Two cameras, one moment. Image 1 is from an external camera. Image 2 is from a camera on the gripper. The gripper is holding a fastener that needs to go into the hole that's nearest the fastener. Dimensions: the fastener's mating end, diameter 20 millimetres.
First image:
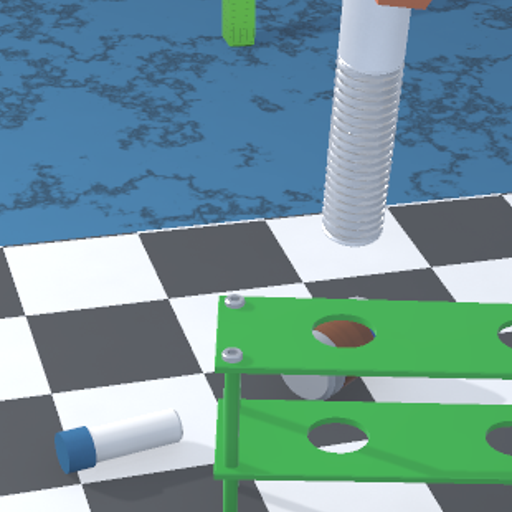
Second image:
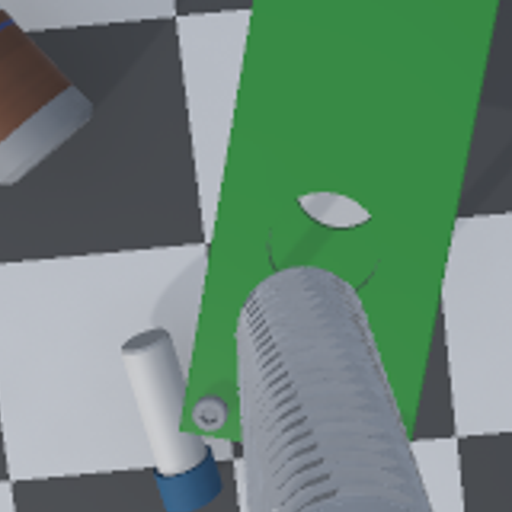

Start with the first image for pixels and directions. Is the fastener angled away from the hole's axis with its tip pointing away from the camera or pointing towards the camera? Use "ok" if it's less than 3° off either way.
Away

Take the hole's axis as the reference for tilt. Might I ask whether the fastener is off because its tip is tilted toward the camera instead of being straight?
No

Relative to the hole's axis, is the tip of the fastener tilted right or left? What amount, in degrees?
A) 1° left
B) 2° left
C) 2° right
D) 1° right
B
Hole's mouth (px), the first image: (344, 330)
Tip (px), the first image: (351, 228)
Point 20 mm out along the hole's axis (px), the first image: (347, 277)
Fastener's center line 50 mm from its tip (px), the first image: (366, 96)
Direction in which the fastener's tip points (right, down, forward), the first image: [-0.11, 0.72, 0.69]
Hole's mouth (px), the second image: (324, 247)
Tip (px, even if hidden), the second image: (300, 324)
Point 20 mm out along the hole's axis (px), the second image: (313, 286)
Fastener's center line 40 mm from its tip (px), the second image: (328, 460)
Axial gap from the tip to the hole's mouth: 38 mm
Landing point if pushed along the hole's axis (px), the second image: (322, 243)
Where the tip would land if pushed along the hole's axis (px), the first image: (346, 330)

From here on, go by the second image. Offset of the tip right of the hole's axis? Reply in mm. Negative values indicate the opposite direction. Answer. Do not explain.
-1
